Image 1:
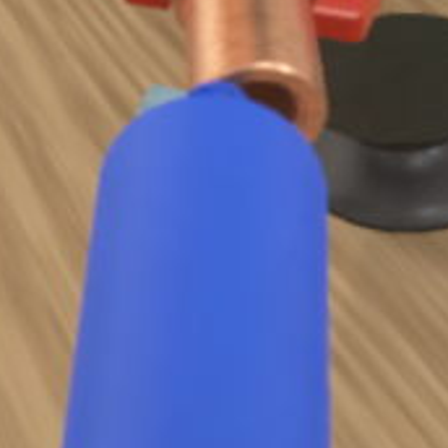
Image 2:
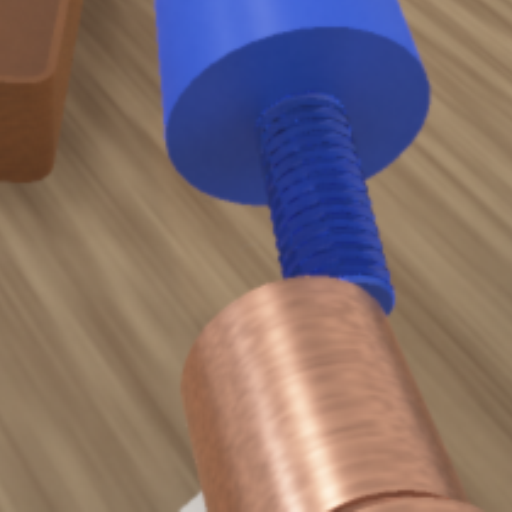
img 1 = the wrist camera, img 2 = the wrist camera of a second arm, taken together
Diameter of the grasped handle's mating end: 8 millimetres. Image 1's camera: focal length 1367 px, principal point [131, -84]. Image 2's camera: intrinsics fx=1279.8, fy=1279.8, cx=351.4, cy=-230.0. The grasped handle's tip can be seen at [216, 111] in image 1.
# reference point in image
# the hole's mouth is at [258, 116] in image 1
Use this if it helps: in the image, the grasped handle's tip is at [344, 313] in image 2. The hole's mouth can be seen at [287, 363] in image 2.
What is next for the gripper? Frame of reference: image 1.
Swing the grasped handle's back end 3° right and 17° to the far side, pivoting on its leading end. Move the grasped handle 4.5 mm right and 2.4 mm to the far side. Then push it straight in.
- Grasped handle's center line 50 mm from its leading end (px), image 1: [197, 429]
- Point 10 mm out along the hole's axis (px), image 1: [265, 184]
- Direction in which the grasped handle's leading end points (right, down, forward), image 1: [0.09, -0.34, 0.93]
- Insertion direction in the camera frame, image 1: [0.00, -0.60, 0.80]
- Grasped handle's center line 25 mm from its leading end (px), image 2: [284, 52]
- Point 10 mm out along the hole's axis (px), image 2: [256, 268]
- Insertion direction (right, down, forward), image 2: [0.29, 0.32, -0.90]
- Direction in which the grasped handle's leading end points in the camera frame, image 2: [0.21, 0.58, -0.79]
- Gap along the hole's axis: 1.2 mm
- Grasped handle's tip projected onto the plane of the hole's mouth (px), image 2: [349, 324]
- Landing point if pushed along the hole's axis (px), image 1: [216, 104]

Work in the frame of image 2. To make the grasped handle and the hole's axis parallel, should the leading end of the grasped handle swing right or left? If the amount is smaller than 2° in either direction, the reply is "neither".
Right

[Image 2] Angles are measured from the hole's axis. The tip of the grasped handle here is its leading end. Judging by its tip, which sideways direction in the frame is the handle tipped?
Left
